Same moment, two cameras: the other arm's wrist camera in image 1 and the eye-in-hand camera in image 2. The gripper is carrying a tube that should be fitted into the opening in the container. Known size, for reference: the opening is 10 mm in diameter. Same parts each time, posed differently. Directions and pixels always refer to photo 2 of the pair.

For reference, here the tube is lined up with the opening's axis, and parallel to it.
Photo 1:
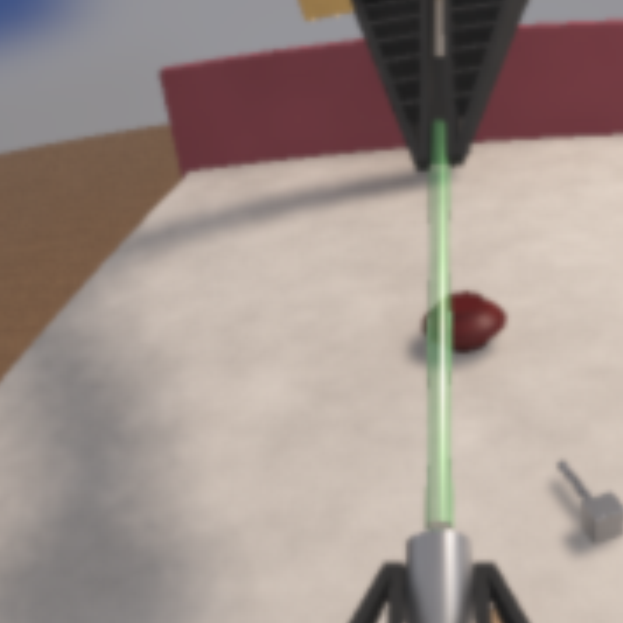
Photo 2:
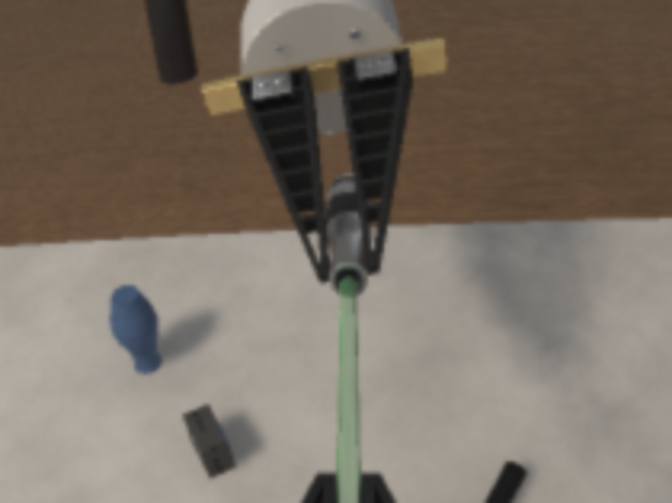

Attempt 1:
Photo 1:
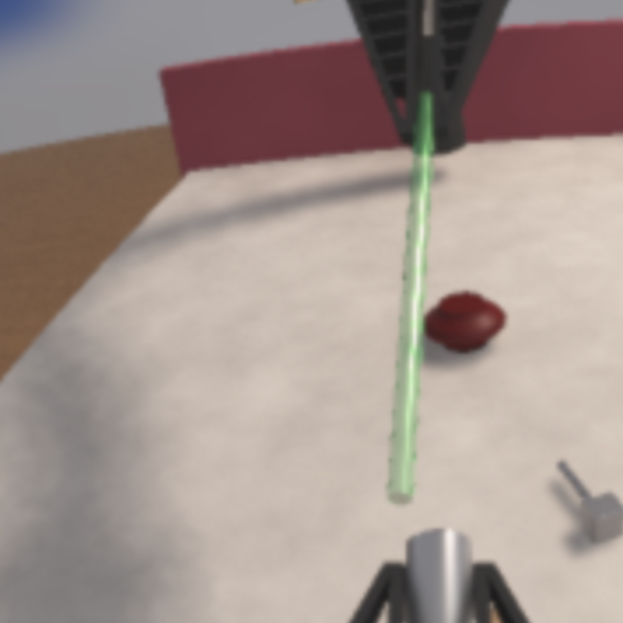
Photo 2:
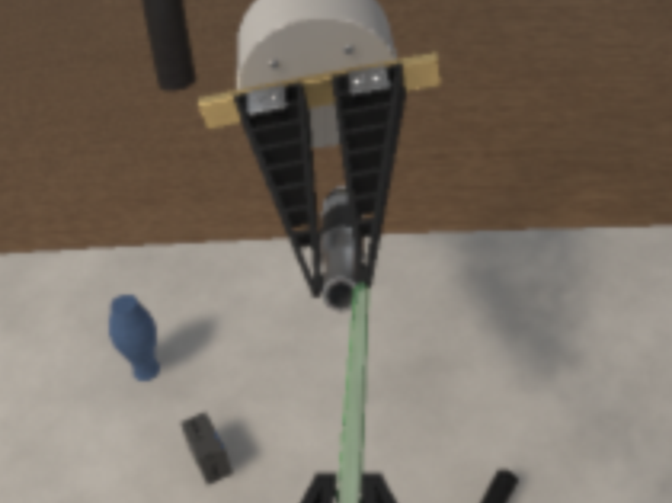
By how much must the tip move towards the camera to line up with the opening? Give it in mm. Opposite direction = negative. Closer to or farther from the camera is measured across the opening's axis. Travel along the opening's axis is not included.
-5
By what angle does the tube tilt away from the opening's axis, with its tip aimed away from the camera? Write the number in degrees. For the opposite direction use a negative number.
1
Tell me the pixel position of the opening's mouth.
(341, 295)

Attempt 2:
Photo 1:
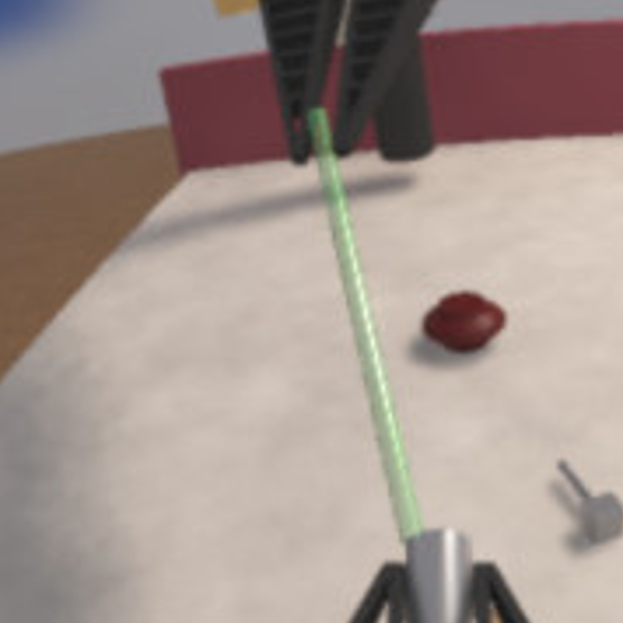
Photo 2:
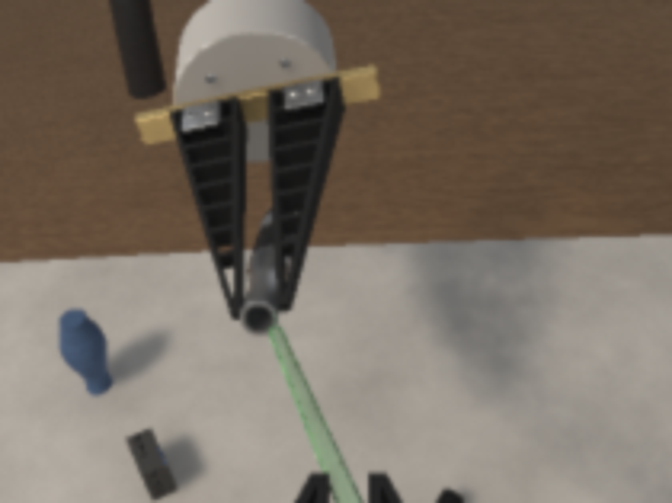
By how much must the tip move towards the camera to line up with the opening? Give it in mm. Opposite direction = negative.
2
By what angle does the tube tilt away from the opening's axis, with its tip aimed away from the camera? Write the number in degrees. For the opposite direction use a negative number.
11
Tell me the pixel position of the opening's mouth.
(258, 319)

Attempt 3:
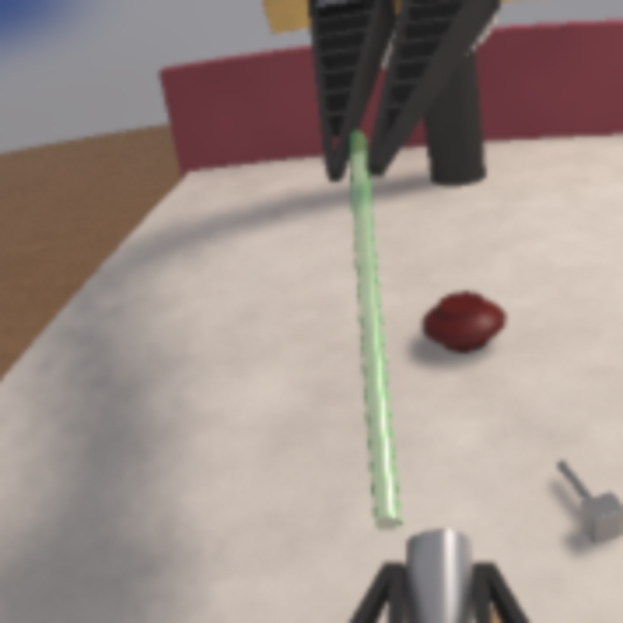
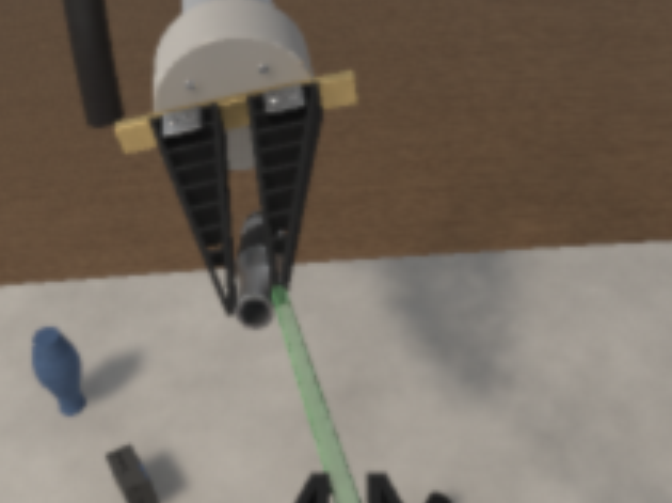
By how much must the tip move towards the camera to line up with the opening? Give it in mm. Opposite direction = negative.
-8
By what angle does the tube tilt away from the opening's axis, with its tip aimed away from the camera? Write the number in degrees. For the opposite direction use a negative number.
-1
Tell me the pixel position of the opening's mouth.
(254, 312)
